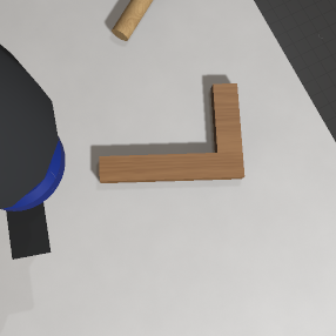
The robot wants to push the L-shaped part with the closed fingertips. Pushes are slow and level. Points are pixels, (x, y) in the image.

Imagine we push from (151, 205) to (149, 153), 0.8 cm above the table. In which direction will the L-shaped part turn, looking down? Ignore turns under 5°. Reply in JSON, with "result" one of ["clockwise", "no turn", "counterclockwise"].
{"result": "clockwise"}

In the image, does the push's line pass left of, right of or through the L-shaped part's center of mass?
Left of it

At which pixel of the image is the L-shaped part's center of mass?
(189, 151)

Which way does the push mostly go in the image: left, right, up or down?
up
